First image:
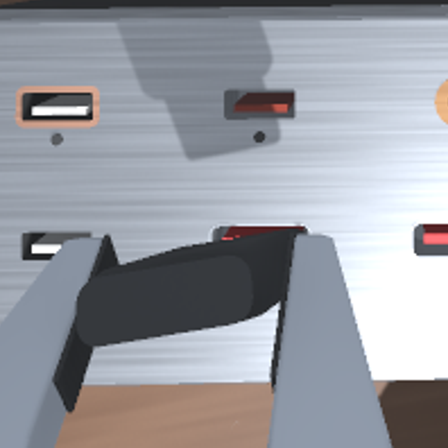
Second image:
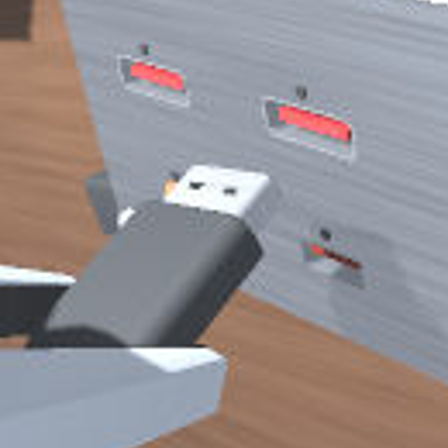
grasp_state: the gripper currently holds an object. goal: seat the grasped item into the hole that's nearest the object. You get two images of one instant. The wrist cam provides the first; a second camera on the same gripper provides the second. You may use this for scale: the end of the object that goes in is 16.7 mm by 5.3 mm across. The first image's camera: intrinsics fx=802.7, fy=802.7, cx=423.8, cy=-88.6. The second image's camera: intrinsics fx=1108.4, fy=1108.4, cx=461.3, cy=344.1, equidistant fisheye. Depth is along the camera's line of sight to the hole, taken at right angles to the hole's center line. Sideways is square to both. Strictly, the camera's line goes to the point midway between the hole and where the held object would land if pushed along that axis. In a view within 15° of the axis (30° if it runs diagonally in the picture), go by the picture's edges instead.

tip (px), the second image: (238, 181)
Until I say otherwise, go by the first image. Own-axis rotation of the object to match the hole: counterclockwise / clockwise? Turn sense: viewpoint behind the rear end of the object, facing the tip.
clockwise
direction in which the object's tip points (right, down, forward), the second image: [0.50, -0.76, 0.42]
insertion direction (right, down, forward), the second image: [0.60, -0.55, 0.58]
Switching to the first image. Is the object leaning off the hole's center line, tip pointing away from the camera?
yes
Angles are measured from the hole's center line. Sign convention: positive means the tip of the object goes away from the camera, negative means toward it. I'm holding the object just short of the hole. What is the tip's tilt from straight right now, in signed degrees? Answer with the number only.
12
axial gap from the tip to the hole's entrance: 13.2 mm
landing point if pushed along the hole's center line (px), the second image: (303, 139)
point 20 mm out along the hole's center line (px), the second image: (206, 194)
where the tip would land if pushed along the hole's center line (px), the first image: (268, 229)
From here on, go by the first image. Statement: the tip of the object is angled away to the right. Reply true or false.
true
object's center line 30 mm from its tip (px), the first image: (192, 287)
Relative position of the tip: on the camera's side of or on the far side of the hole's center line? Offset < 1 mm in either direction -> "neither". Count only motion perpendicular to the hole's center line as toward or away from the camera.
camera's side
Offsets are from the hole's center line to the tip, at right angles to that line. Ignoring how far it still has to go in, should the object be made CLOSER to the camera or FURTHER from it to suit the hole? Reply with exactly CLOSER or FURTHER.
FURTHER
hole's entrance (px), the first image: (260, 242)
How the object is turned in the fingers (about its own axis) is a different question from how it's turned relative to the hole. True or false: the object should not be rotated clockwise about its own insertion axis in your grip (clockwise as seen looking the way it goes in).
False
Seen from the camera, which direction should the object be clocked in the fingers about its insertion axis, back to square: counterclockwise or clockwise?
clockwise
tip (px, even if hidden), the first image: (253, 259)
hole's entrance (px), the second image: (308, 127)
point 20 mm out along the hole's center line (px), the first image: (235, 292)
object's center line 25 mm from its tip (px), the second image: (127, 317)
